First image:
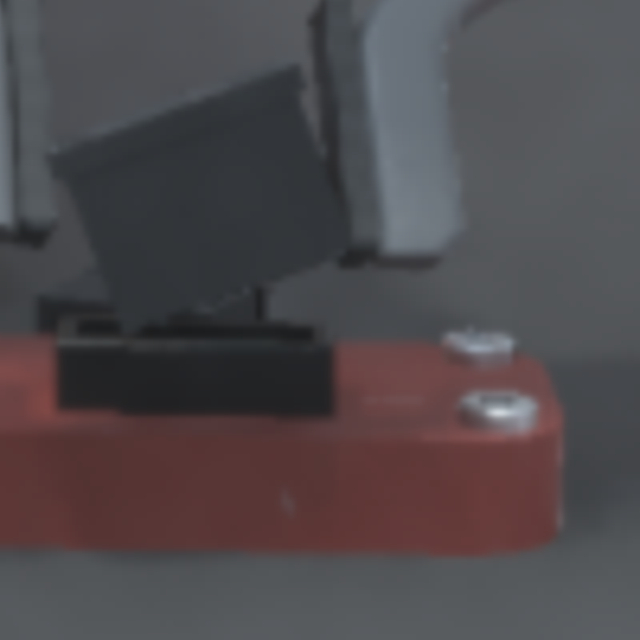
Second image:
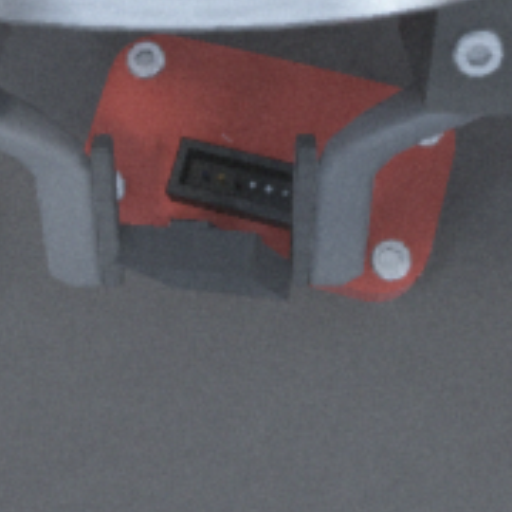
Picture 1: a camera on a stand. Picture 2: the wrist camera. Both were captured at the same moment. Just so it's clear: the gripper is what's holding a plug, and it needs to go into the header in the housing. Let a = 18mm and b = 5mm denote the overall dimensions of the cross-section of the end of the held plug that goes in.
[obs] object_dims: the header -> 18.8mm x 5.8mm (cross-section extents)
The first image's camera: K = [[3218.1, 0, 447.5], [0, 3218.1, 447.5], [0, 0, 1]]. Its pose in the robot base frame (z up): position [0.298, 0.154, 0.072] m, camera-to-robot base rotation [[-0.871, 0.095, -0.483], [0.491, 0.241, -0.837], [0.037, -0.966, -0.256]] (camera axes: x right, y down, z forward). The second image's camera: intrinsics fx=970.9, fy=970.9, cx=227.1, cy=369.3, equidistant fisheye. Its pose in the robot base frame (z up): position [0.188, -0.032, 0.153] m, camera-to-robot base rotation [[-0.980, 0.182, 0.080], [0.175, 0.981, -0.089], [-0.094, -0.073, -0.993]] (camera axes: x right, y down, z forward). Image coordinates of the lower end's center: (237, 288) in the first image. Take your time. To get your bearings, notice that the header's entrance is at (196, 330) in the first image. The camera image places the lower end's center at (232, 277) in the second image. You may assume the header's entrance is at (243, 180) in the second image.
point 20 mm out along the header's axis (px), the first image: (200, 79)
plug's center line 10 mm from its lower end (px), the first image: (190, 162)
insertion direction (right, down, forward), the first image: [-0.04, 0.97, 0.26]
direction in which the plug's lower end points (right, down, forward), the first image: [0.32, 0.91, 0.26]
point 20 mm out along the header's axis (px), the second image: (231, 138)
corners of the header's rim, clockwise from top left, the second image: (188, 147), (310, 177), (300, 214), (177, 183)
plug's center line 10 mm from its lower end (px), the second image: (198, 258)
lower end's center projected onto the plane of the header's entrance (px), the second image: (236, 285)
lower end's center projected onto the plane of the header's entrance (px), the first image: (235, 377)
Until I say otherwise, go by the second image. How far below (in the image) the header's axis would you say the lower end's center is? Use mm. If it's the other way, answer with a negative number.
15.6
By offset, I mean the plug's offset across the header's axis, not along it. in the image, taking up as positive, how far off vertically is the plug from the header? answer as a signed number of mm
-15.6 mm
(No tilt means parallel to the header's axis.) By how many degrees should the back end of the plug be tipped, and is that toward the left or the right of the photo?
20.3°, toward the right.
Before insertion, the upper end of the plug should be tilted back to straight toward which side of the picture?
Right
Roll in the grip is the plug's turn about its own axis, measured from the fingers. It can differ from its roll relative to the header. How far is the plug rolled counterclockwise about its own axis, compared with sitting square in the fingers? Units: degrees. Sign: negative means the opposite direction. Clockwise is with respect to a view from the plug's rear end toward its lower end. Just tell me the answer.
-12.0
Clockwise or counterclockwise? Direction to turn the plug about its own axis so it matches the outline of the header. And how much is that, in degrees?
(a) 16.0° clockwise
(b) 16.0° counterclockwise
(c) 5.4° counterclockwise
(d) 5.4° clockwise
d
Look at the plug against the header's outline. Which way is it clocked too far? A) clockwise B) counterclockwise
B
